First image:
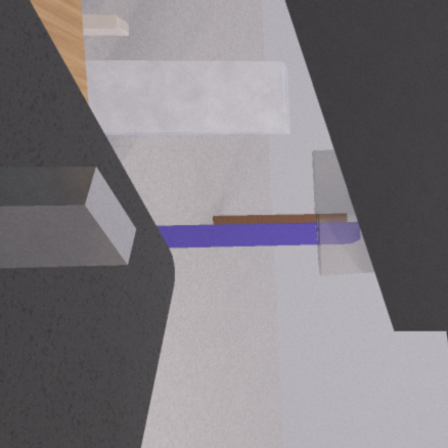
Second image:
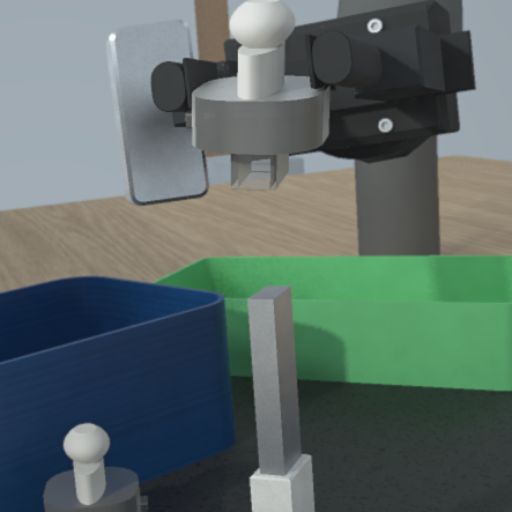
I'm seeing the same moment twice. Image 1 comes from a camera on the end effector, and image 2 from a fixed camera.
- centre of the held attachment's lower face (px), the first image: (316, 216)
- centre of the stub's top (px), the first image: (112, 218)
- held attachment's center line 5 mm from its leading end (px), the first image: (347, 215)
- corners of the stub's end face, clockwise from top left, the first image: (96, 166), (136, 229), (127, 264), (84, 205)
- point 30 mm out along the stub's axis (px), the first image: (308, 214)
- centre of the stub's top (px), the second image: (269, 292)
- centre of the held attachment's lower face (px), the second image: (260, 180)
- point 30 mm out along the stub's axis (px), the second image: (262, 185)
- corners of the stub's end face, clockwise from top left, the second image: (247, 299), (266, 286), (291, 286), (273, 299)
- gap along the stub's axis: 31.3 mm
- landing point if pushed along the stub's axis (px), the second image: (267, 292)
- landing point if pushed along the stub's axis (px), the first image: (111, 220)
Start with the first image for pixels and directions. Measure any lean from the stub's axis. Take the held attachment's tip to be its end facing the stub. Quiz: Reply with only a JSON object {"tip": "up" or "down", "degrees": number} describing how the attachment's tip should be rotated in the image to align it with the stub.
{"tip": "up", "degrees": 1.6}
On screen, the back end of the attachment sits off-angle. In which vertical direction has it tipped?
Up
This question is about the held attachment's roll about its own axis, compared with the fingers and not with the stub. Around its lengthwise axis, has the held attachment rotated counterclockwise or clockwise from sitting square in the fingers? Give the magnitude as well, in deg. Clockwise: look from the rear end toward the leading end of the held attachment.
counterclockwise, 2.0°
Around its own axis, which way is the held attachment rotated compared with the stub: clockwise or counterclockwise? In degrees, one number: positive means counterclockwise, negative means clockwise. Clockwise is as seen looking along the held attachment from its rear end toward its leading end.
+7.2
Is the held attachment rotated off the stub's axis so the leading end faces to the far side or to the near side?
near side
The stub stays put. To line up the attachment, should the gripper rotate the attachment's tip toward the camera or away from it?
Rotate the tip 9.2° away from the camera.
